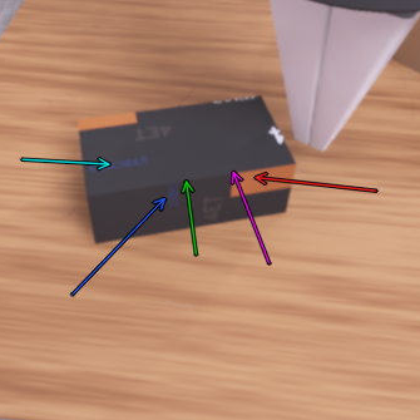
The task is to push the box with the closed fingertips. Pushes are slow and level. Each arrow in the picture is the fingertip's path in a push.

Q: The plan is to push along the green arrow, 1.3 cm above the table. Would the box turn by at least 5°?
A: No.
